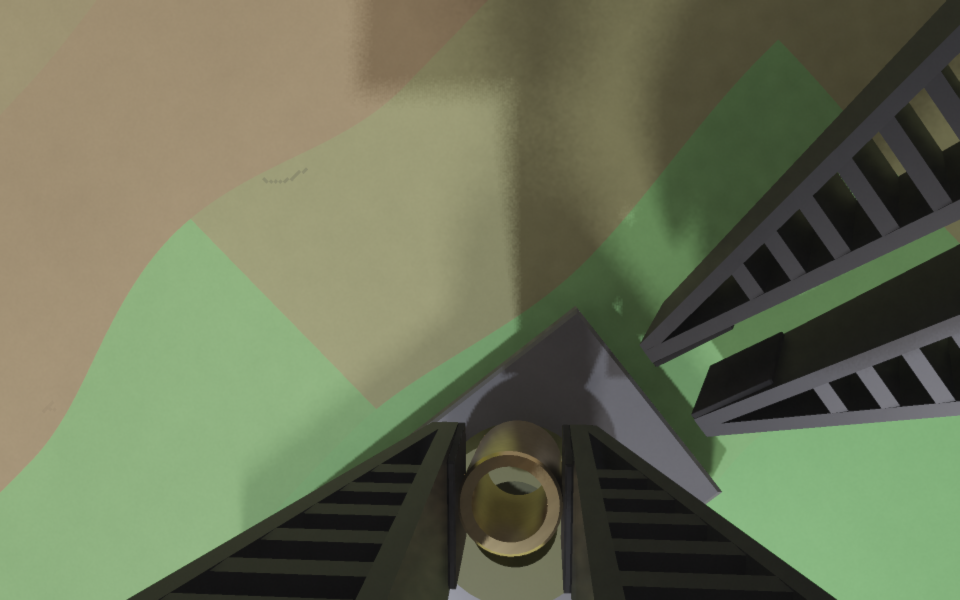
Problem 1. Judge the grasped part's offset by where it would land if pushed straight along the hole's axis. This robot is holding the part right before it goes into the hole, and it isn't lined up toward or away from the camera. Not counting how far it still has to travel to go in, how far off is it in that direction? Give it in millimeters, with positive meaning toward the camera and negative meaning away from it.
+12 mm
